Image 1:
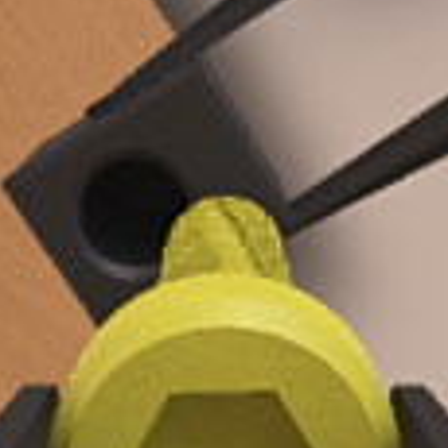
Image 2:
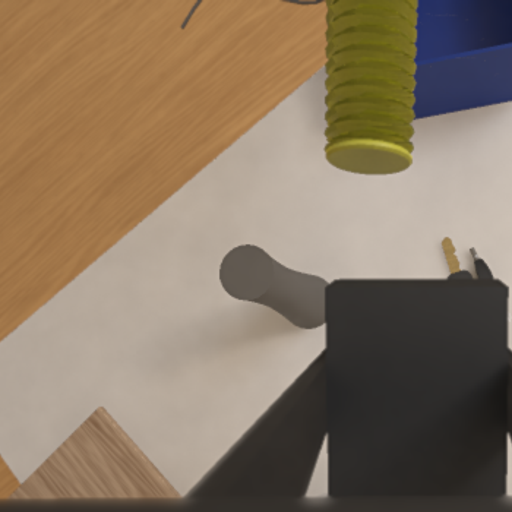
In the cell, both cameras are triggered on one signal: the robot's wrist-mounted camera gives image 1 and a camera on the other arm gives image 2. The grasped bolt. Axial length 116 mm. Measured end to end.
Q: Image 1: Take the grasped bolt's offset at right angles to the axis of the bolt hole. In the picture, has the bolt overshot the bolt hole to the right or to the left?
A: It has overshot to the right.
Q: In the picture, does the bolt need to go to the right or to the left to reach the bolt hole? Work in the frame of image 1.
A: It needs to go to the left.
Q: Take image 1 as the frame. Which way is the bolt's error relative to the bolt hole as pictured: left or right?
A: Right
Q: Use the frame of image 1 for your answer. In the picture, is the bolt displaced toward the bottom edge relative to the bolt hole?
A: Yes
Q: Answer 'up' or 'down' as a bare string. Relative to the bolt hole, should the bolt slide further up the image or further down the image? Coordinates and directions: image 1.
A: up
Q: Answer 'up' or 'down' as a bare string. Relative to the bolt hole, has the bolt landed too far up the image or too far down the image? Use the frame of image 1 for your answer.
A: down
